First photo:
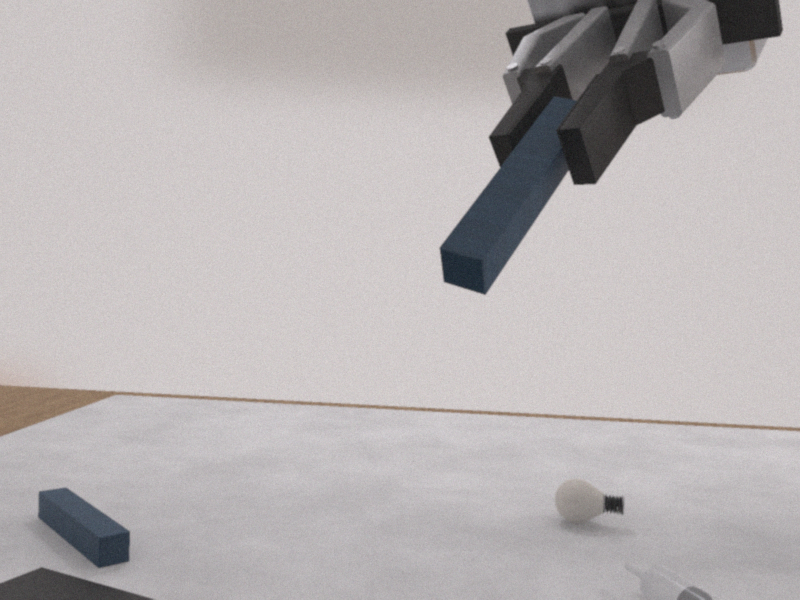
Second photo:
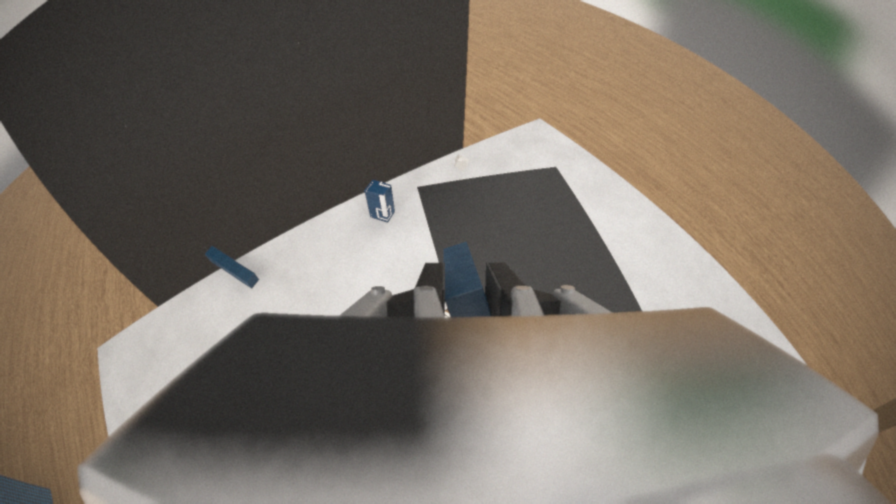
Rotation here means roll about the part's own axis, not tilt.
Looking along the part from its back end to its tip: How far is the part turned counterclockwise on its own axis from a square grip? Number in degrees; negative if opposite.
18
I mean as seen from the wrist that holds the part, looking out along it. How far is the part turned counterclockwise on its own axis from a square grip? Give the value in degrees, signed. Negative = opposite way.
18
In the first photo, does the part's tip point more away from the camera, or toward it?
Toward
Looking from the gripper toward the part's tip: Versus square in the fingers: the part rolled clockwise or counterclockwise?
Counterclockwise
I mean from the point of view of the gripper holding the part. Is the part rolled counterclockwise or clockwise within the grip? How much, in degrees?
Counterclockwise, 18°
